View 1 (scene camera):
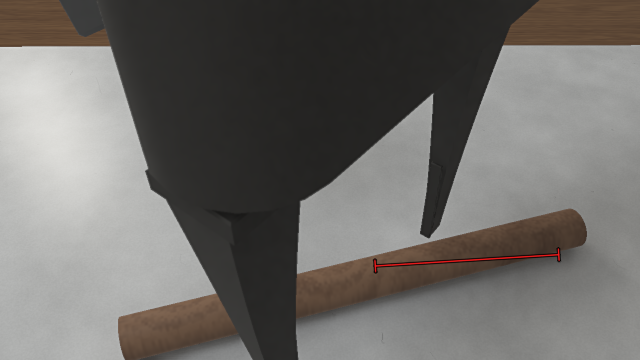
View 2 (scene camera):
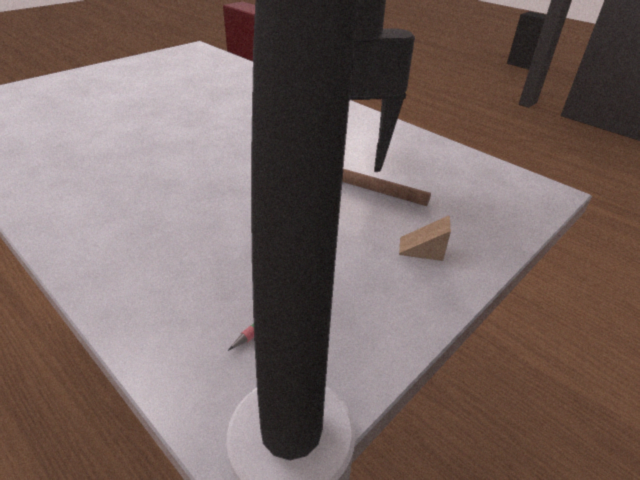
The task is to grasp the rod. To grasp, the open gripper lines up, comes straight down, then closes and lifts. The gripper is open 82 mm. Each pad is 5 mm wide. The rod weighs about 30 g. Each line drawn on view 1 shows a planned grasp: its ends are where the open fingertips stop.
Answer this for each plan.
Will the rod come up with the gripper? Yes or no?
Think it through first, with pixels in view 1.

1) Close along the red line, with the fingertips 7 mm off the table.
Open fingertips: (375, 265) and (558, 254)
Way in: a finger hits the rod at (376, 256).
Answer: No
